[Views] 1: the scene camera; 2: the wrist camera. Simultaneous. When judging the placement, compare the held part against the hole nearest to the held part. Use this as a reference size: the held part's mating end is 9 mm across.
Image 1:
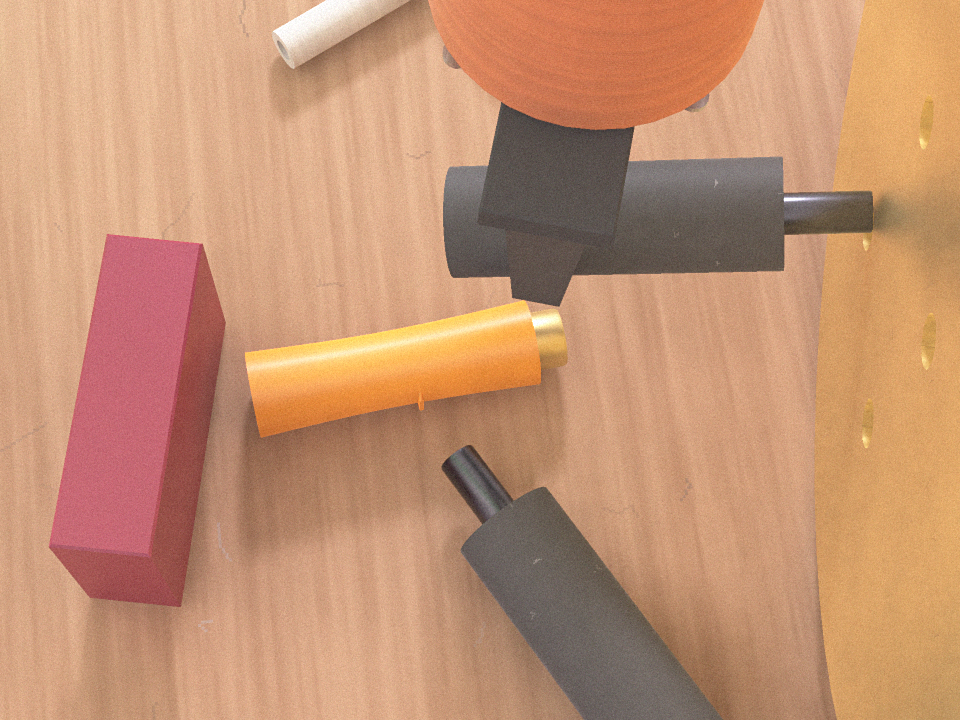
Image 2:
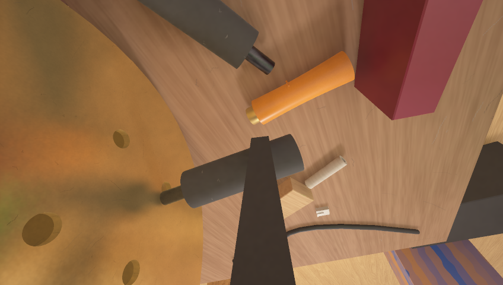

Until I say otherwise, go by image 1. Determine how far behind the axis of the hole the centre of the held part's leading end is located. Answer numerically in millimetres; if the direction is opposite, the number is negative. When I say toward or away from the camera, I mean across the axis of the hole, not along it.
-6.6
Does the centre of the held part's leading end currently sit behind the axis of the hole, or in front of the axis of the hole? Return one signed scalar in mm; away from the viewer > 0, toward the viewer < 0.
-6.6
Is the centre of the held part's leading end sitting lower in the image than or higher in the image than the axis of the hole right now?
Higher
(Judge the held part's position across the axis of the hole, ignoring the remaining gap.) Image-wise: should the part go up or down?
Down
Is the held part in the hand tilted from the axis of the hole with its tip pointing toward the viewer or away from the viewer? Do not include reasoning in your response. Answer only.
Toward
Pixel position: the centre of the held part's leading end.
[872, 211]
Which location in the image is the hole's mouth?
[868, 226]
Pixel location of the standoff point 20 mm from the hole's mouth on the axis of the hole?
[775, 219]
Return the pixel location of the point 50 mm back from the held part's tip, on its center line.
[633, 217]
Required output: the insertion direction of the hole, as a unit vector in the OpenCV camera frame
[1.00, 0.08, 0.00]
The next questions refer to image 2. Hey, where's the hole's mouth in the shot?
[166, 189]
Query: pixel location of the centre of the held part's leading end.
[163, 198]
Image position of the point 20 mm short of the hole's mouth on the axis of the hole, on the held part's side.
[193, 184]
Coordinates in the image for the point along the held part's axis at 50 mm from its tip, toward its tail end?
[237, 172]
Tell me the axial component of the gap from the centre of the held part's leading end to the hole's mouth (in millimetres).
0.9 mm
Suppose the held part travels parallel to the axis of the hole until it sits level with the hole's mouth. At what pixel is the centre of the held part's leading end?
[162, 198]
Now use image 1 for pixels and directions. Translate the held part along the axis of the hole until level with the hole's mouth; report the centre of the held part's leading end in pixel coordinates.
[876, 211]
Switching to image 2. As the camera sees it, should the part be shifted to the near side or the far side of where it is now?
the far side
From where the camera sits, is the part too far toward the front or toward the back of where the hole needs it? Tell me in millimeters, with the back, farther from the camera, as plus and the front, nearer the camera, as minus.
-4.8 mm
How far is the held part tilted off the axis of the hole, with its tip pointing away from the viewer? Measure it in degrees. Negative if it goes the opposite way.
-5
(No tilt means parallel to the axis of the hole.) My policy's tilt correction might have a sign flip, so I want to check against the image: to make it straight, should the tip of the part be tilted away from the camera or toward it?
The tip should be tilted away from the camera.
